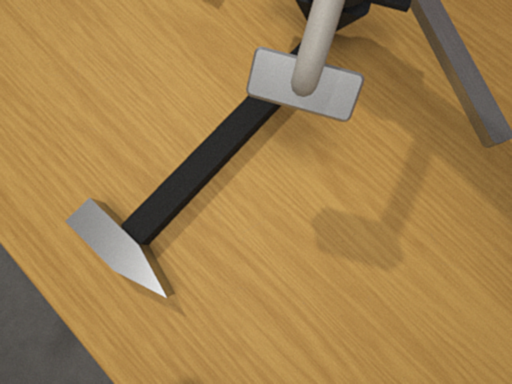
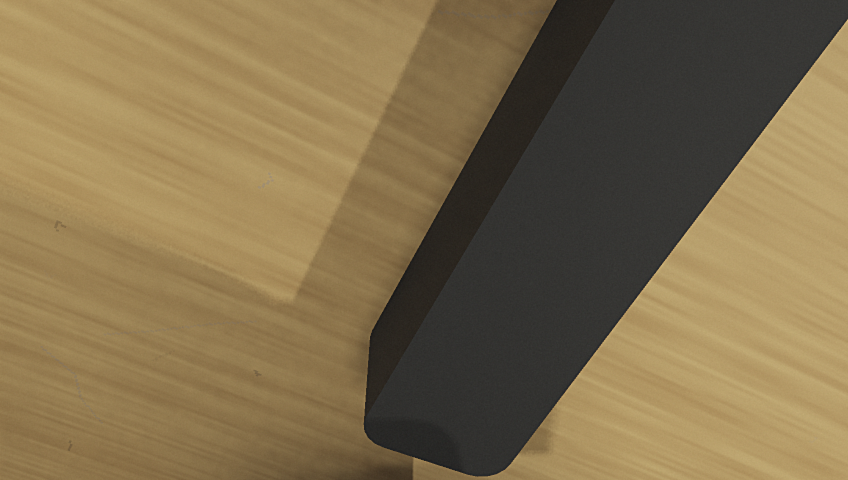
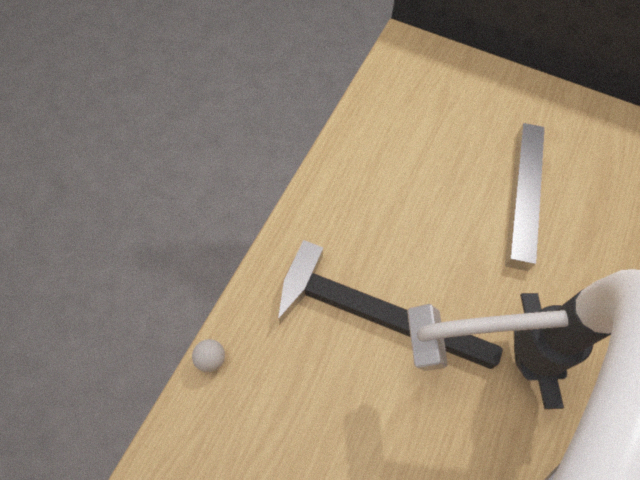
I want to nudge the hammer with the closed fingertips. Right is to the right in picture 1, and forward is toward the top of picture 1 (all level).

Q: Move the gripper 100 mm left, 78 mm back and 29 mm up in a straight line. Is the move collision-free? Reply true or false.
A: false
